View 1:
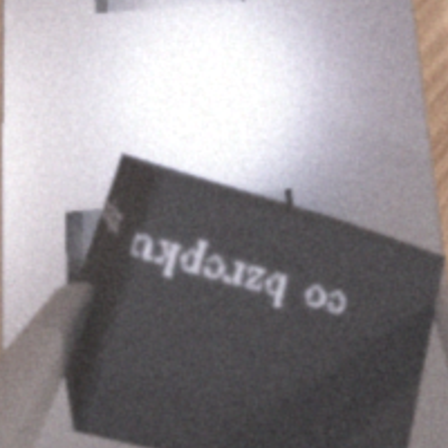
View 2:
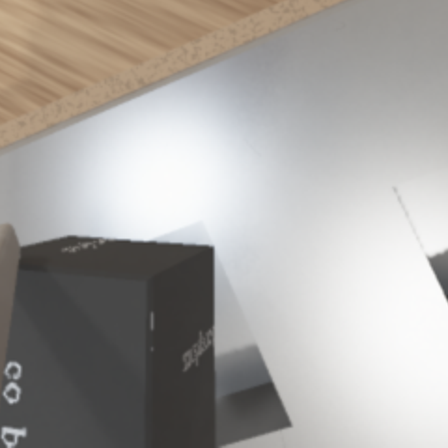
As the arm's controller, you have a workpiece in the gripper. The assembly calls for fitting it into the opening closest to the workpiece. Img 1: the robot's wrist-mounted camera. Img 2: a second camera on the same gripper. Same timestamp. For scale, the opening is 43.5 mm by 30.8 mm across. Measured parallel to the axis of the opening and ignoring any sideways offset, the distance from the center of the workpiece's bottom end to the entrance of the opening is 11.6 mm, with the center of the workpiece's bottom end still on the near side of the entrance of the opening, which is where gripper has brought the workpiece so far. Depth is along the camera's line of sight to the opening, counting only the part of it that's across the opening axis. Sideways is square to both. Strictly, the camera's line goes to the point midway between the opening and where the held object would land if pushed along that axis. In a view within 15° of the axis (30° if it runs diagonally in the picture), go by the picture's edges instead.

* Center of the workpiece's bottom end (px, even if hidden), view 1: (206, 273)
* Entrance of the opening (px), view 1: (184, 287)
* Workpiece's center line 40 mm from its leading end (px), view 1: (270, 330)
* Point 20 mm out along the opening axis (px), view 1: (179, 315)
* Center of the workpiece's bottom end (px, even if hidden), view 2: (139, 354)
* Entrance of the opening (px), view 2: (177, 344)
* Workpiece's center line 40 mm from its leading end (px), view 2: (56, 419)
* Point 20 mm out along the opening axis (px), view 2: (160, 393)
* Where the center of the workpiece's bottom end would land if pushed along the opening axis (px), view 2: (150, 329)
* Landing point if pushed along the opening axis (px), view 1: (207, 260)
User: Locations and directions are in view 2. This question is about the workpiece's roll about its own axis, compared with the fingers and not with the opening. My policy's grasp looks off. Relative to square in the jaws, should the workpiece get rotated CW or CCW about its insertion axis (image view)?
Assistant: CCW
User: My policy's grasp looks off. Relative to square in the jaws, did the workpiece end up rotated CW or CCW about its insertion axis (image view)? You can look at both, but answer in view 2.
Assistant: CW
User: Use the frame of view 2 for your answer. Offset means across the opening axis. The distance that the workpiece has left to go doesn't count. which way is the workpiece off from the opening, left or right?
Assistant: left
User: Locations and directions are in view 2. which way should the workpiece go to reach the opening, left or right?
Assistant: right
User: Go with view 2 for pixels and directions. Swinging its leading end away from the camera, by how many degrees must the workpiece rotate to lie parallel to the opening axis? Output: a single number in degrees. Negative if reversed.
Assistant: -9
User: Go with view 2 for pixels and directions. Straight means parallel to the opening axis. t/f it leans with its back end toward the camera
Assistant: true
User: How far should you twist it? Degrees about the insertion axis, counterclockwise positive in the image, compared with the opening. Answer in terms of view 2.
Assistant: +22
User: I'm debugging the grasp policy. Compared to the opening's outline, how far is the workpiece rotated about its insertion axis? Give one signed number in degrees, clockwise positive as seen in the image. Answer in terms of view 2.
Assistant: 22°
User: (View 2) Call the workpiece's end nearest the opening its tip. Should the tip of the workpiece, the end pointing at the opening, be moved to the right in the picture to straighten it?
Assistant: No
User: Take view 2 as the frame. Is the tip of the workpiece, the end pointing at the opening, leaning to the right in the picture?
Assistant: Yes
